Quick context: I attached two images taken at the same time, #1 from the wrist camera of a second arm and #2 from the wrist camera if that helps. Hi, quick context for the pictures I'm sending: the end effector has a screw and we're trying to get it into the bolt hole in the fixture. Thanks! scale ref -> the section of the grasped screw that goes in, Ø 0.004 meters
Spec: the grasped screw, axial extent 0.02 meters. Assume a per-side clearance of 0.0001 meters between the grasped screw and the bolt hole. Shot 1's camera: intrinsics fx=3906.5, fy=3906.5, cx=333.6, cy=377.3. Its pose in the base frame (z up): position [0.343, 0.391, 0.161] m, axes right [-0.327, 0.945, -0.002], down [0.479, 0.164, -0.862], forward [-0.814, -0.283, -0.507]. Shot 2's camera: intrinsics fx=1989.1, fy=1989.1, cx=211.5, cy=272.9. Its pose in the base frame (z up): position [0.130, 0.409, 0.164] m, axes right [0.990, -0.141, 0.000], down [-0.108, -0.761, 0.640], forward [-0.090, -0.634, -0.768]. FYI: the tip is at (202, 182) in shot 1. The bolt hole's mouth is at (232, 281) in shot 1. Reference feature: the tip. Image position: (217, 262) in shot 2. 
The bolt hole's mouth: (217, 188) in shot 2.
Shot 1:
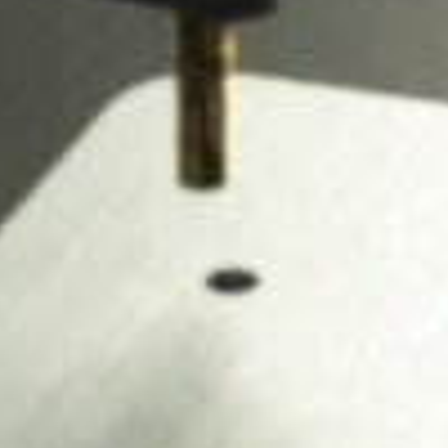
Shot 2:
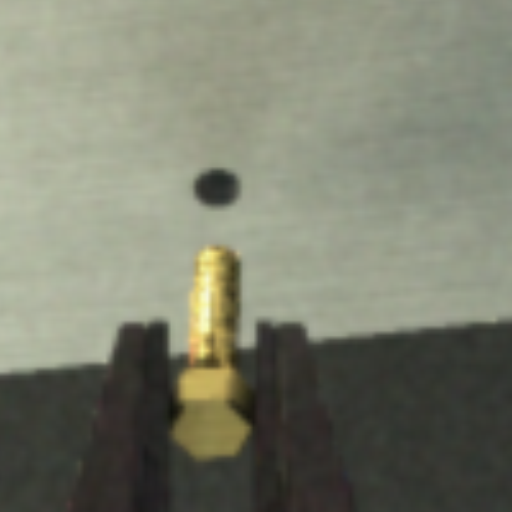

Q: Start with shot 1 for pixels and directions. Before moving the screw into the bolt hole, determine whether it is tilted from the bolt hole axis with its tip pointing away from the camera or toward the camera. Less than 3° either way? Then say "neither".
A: neither
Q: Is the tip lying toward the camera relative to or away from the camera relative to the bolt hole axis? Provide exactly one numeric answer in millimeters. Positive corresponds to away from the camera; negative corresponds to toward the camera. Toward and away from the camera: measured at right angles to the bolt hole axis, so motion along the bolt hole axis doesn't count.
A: 1
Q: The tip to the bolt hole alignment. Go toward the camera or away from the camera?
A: toward
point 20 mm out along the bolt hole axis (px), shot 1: (228, 25)
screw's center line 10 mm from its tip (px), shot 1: (202, 52)
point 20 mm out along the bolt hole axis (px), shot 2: (217, 342)
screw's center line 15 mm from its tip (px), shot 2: (212, 383)
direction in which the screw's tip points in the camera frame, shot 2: [0.03, -0.64, 0.77]
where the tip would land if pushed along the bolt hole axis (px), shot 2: (217, 209)
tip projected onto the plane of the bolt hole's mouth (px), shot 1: (204, 274)
